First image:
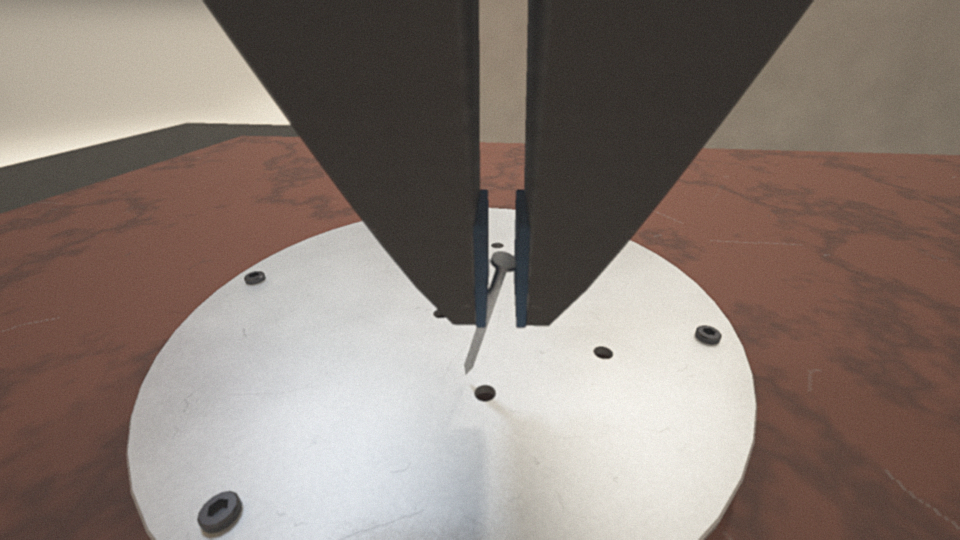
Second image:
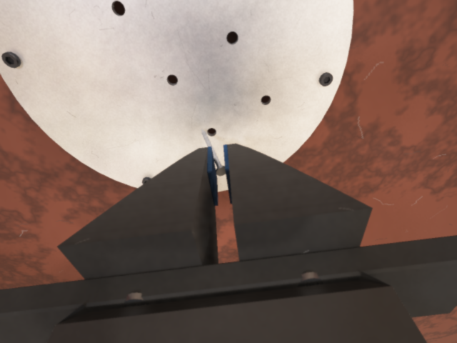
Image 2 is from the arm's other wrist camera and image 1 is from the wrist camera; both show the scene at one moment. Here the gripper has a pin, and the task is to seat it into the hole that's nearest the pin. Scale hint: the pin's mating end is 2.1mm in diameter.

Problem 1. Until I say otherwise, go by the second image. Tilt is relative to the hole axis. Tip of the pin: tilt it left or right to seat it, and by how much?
Right by 16°
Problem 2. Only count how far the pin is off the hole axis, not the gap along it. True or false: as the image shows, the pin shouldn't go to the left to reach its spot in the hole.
True
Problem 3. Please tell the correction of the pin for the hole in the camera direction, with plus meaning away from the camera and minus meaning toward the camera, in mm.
+2.4 mm
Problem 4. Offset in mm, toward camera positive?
2.4 mm
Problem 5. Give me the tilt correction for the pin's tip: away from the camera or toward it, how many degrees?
Away from the camera, 4°
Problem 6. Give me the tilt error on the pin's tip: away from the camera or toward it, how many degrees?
Toward the camera, 4°
